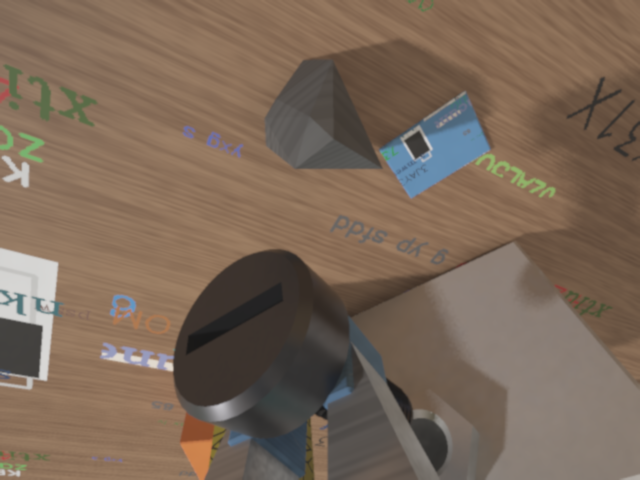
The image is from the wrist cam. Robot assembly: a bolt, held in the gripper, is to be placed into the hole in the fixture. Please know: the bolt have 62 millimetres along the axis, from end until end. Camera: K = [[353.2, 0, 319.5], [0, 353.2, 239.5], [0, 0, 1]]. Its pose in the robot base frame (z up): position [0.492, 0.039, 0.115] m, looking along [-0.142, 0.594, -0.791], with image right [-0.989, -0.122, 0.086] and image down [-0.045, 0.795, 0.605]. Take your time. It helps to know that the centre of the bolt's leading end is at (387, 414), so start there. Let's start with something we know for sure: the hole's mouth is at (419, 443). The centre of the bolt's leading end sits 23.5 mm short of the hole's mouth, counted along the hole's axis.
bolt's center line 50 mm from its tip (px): (275, 346)
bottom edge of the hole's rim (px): (425, 473)
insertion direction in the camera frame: [0.53, 0.65, 0.55]
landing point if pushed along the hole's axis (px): (418, 442)

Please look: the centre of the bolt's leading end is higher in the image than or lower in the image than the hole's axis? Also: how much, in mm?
0 mm

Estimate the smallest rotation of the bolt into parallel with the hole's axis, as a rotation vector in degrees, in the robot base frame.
[5, 4, -2]

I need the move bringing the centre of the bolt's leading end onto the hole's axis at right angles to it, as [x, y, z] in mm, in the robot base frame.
[-0.1, -0.1, 0.2]

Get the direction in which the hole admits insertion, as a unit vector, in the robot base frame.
[-0.63, 0.78, 0.00]

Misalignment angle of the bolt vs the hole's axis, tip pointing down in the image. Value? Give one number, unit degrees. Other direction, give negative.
-6

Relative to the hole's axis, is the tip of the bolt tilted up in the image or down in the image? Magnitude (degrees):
up, 6 deg
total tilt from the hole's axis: 6 deg
